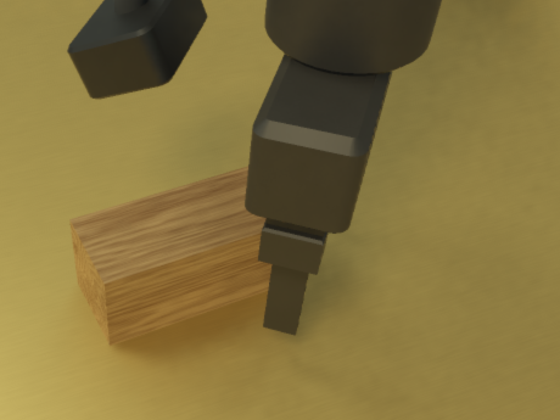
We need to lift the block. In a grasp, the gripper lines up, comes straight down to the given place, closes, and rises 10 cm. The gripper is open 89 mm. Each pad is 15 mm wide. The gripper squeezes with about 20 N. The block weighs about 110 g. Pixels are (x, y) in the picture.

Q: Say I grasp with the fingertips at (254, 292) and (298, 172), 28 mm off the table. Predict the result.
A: It slips out as the fingers close.
